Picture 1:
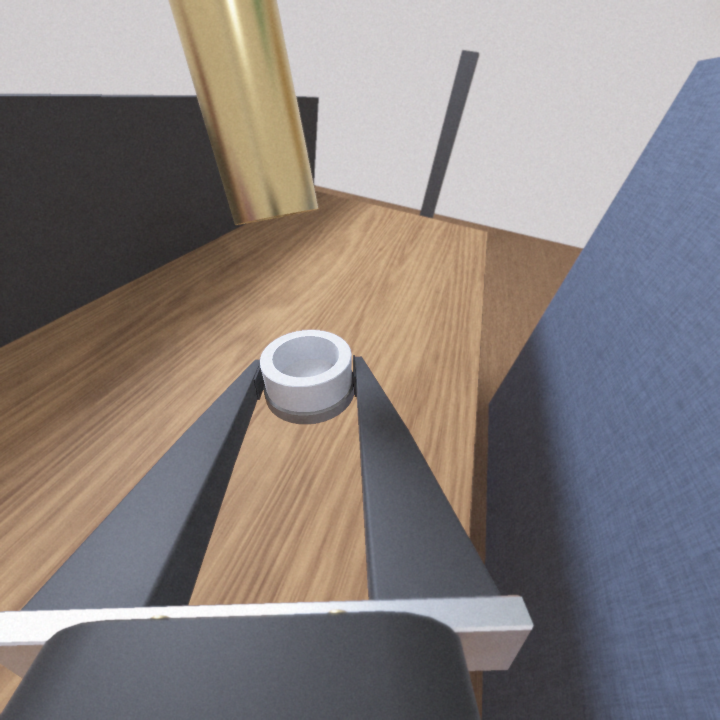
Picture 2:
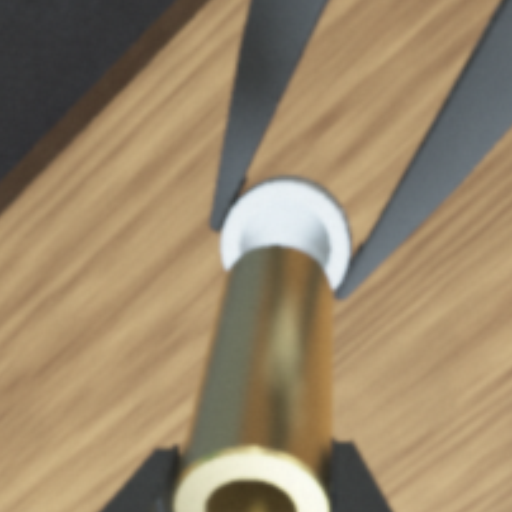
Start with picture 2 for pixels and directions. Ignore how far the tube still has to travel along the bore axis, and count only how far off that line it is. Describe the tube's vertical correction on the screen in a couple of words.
Move it up

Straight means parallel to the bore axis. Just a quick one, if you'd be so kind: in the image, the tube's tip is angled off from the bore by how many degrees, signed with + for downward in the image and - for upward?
-17°

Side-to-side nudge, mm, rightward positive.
-2 mm

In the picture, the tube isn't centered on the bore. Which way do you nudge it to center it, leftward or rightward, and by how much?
Leftward, 2 mm

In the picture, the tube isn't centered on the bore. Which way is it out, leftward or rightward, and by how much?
Rightward, 2 mm
